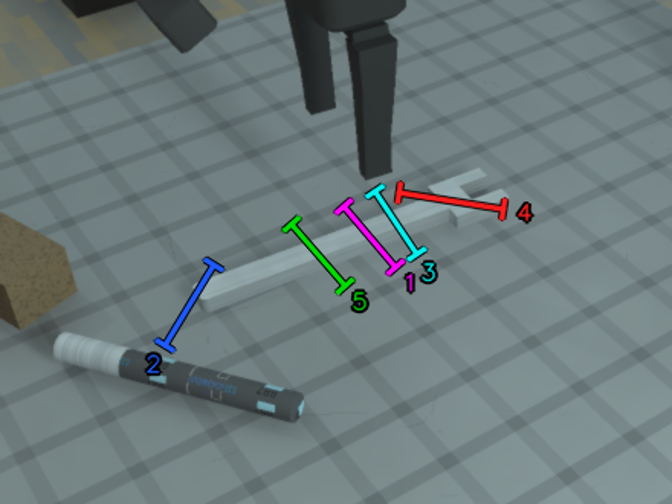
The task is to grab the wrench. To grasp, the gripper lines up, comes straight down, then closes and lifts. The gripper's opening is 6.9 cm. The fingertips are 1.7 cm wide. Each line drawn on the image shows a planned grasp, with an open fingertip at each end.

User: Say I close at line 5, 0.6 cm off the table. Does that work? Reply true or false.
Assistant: true
